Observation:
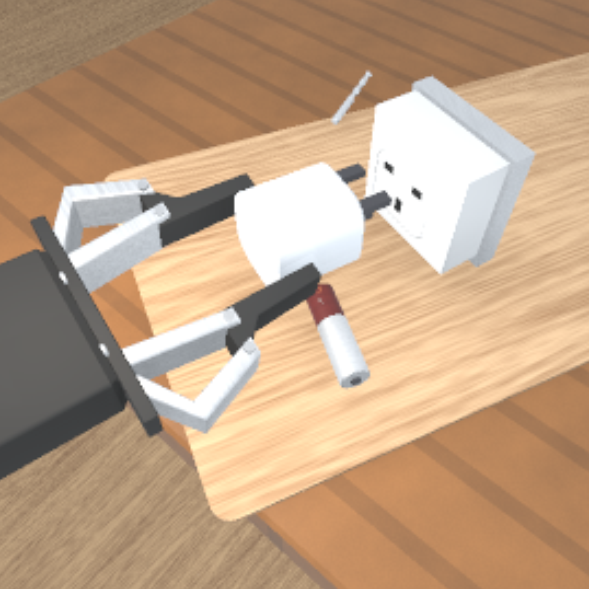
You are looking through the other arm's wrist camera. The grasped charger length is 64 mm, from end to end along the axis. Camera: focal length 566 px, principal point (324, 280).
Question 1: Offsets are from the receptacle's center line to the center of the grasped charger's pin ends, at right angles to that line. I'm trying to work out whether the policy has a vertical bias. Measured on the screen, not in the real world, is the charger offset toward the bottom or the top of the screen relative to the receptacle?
Top
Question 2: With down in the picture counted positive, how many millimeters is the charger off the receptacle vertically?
-3.9 mm
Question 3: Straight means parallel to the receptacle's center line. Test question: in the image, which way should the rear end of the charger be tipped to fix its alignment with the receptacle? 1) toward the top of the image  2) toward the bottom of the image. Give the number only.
2
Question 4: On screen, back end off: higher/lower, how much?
Higher, 2°
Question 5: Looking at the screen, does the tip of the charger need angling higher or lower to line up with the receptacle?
Higher
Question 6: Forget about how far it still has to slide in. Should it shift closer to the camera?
No
